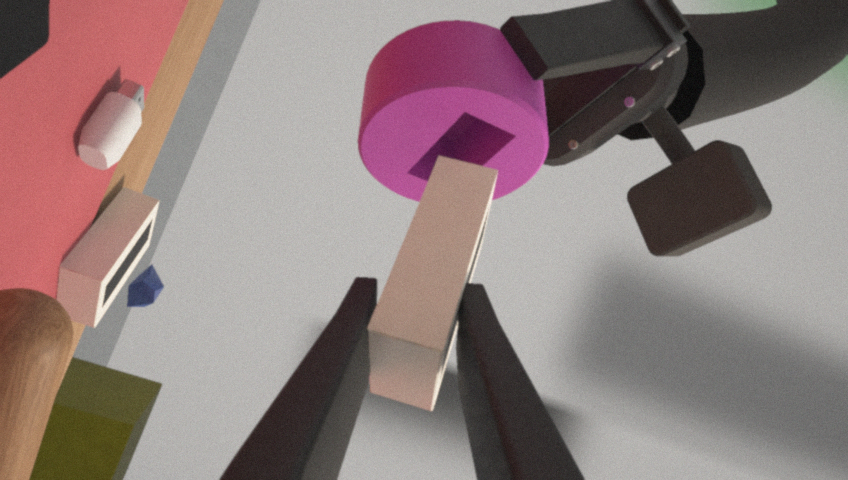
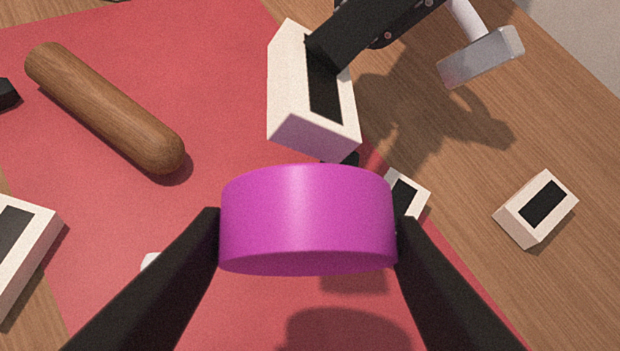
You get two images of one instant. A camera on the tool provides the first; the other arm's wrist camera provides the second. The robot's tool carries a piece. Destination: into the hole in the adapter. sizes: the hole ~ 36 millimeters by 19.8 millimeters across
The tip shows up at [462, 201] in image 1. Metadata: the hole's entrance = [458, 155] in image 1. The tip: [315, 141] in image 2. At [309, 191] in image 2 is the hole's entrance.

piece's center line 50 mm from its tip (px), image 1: [415, 337]
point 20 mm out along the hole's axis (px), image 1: [458, 204]
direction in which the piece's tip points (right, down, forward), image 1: [0.28, -0.74, 0.61]
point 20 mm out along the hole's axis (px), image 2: [308, 142]
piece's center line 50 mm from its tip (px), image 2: [308, 61]
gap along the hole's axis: 20.6 mm
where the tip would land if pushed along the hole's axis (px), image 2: [316, 191]
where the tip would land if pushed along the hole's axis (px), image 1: [462, 150]

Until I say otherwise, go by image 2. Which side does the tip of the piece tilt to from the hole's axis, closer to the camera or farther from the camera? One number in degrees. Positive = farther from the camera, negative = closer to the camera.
-17

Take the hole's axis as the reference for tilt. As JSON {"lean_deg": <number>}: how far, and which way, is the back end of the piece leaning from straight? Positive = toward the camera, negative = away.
{"lean_deg": -17}

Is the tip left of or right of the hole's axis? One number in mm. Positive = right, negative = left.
+2.7

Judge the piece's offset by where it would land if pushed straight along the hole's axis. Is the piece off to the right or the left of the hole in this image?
The right

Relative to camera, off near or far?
Far

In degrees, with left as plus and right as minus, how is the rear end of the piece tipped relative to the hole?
+2°

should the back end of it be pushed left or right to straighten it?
right

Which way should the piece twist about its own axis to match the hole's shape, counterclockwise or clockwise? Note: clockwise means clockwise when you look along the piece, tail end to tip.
clockwise
